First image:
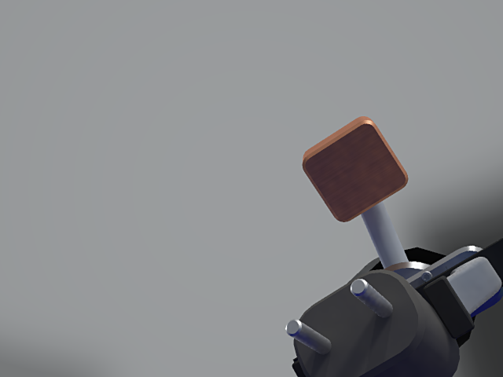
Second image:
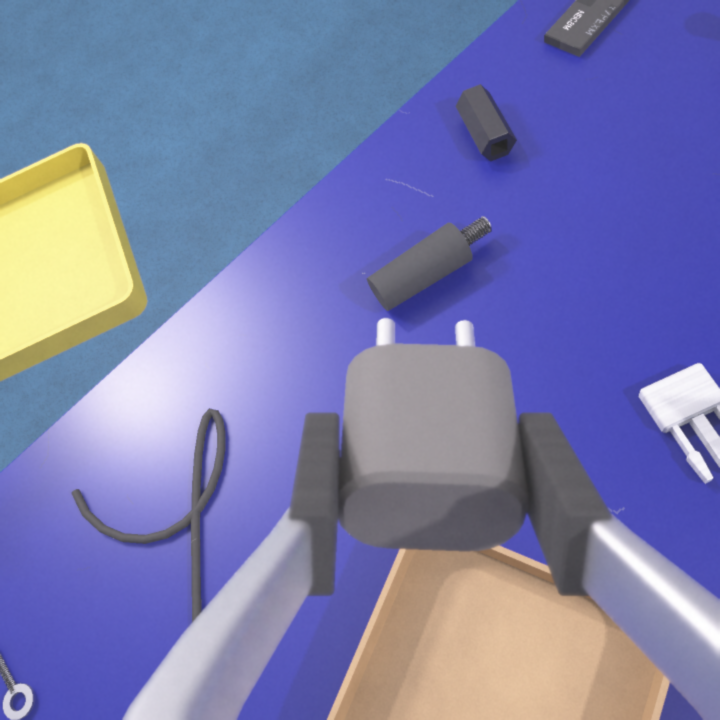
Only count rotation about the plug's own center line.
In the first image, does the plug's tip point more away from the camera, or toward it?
toward
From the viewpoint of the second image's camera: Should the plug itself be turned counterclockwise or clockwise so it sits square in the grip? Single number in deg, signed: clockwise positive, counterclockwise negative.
0
